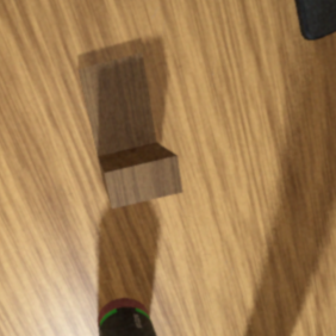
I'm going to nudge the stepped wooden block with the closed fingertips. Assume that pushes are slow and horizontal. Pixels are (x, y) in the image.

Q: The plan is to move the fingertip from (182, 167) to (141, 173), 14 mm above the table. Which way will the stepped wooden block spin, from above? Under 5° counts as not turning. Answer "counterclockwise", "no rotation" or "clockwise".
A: clockwise

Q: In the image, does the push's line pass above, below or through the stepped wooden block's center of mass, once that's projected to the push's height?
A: Below it

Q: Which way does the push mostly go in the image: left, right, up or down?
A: left
